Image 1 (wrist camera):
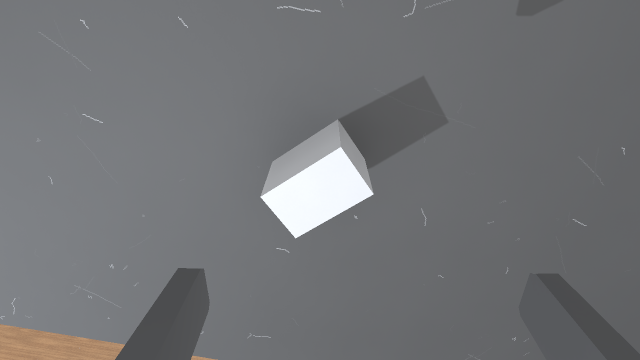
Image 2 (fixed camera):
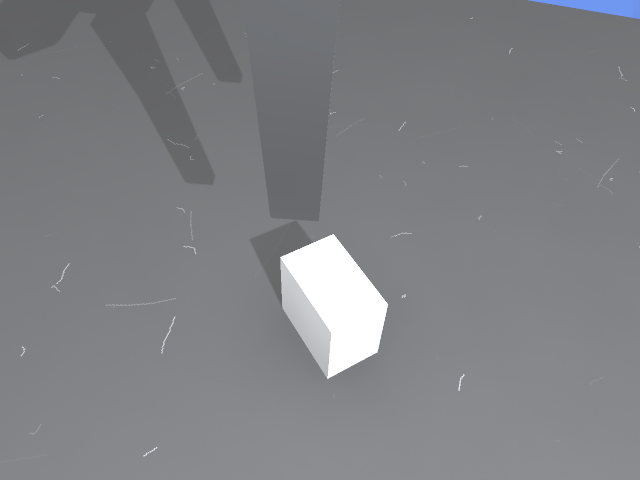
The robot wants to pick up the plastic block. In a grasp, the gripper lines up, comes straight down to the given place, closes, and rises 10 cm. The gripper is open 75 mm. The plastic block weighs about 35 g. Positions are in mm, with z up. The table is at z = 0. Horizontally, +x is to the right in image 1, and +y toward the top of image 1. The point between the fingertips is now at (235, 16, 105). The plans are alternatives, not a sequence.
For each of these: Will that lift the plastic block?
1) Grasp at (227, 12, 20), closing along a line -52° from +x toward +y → Yes
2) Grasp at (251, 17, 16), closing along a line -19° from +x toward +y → No
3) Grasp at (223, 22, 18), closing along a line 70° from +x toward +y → No
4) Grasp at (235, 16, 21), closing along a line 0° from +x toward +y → No
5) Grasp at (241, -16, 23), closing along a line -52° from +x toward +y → No
